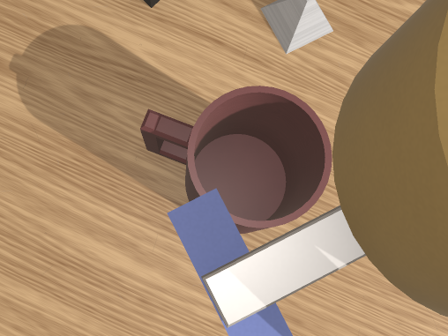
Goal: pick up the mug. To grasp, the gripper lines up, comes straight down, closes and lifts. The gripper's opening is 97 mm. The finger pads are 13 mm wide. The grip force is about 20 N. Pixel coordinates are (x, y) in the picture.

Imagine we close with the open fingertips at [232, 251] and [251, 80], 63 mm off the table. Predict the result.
It's held firmly, and lifts cleanly.
